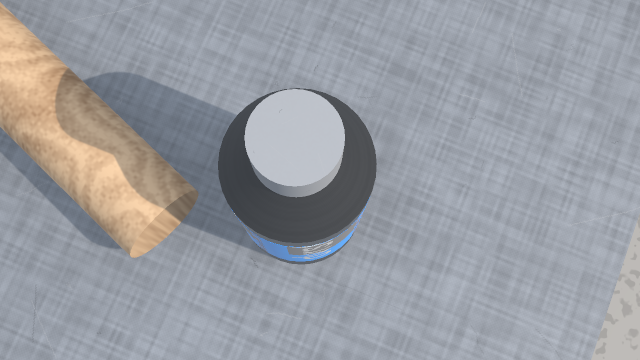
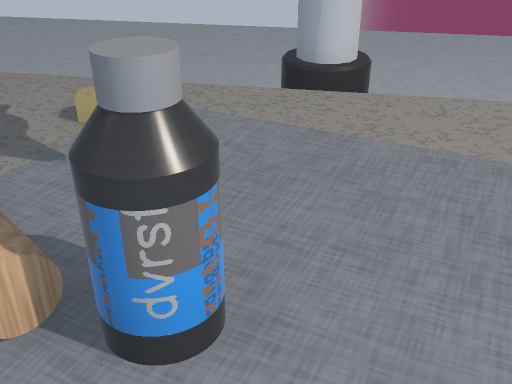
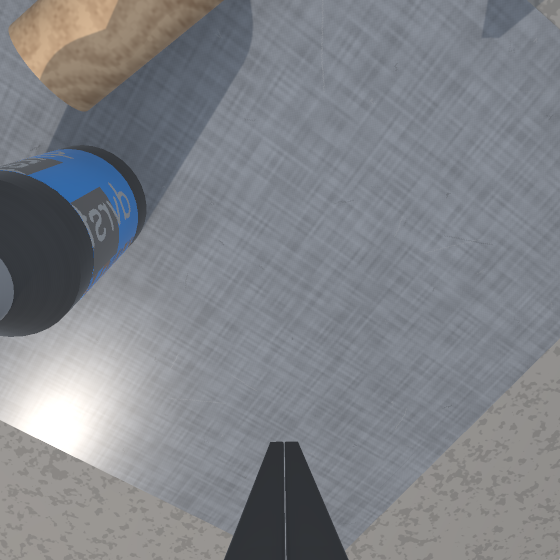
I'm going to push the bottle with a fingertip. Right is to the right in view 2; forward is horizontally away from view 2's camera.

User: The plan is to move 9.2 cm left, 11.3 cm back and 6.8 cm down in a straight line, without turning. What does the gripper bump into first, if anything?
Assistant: Nothing
